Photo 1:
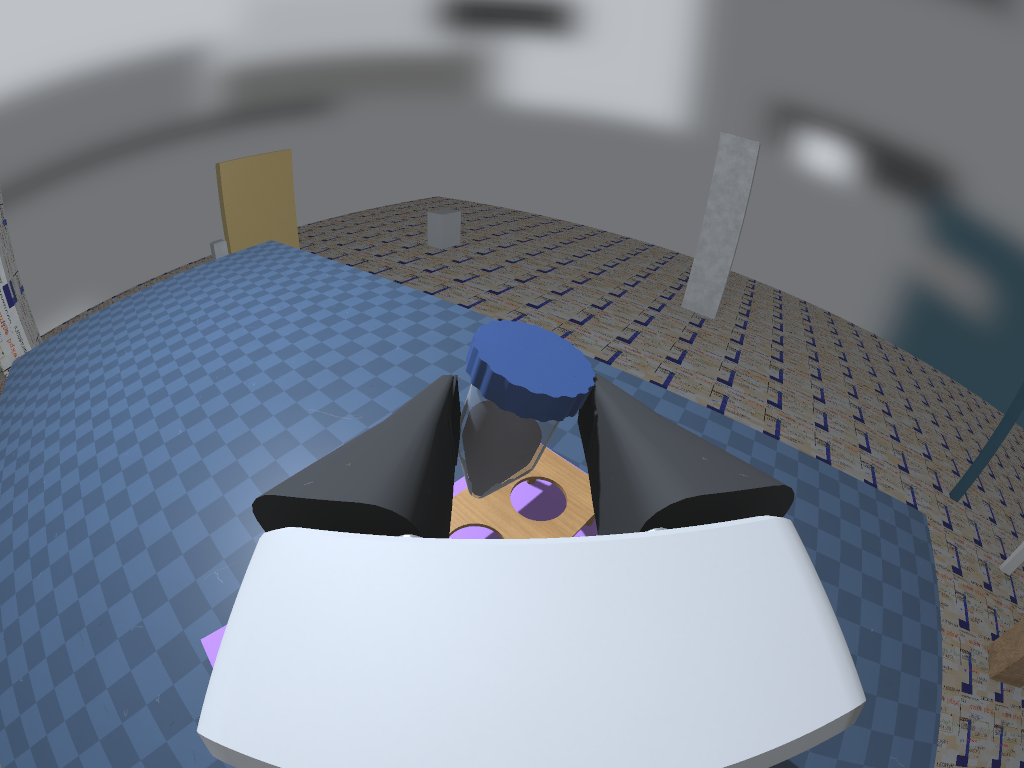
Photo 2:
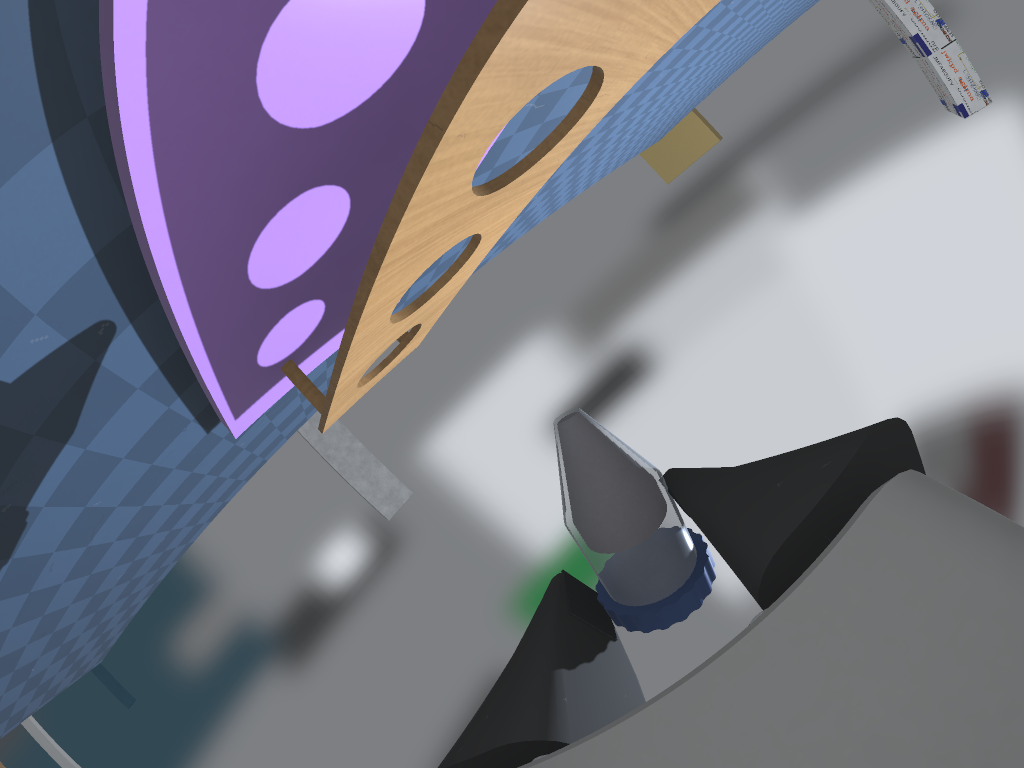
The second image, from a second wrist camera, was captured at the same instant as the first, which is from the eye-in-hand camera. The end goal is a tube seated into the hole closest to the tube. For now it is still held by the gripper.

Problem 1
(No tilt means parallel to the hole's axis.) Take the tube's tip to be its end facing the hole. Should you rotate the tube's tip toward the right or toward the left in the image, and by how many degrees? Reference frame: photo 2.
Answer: Toward the left, 14°
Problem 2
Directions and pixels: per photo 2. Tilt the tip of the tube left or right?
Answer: Left
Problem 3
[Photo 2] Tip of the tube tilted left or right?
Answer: Right
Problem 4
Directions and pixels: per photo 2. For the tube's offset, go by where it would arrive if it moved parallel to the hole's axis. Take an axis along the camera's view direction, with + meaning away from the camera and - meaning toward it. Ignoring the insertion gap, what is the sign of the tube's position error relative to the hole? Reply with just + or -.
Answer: -
